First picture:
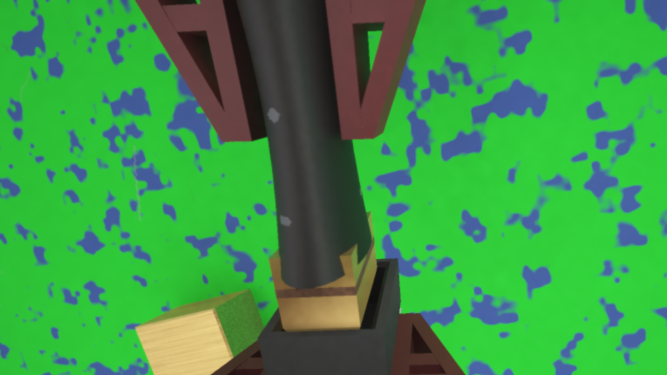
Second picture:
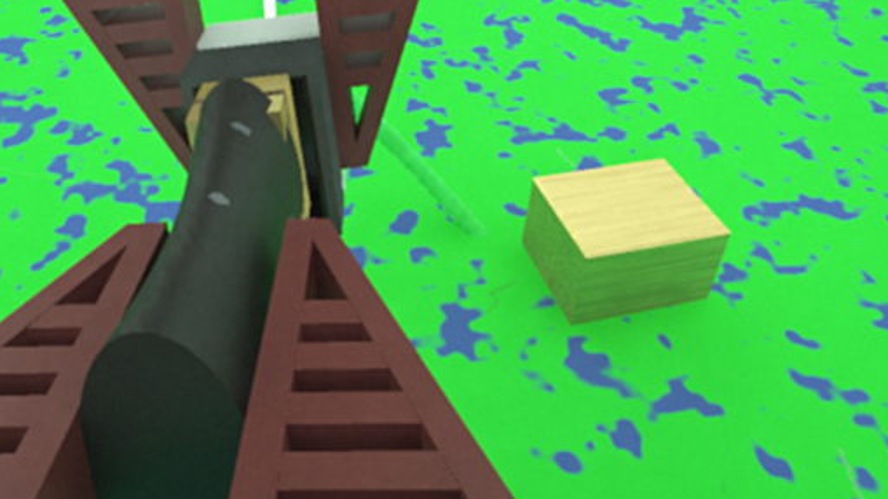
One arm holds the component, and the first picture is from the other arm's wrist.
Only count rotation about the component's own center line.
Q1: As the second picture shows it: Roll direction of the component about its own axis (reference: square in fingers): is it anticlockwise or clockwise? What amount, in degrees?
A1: anticlockwise, 4°

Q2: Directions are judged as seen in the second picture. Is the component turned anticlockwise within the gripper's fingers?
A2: yes

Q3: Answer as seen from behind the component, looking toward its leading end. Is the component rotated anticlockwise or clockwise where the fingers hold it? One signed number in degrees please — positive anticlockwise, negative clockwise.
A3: 4
